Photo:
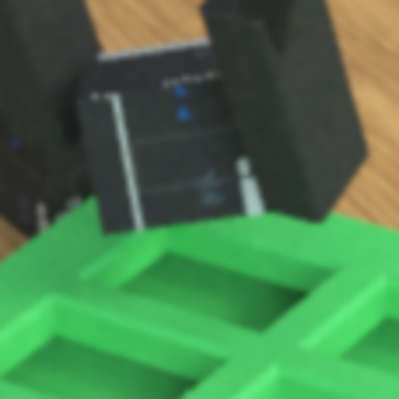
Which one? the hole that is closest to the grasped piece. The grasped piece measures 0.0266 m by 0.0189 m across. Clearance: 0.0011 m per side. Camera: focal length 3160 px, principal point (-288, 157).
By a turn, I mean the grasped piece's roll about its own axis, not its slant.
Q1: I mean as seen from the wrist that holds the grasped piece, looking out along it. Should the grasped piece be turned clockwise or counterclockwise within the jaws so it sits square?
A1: clockwise
